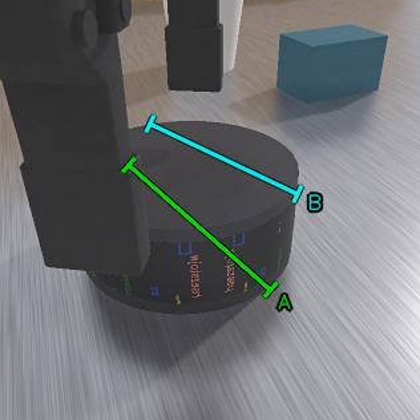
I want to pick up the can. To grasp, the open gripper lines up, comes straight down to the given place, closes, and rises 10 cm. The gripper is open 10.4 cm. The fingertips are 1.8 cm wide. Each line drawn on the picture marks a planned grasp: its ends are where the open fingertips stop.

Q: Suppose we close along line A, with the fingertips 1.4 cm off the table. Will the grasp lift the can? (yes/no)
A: yes
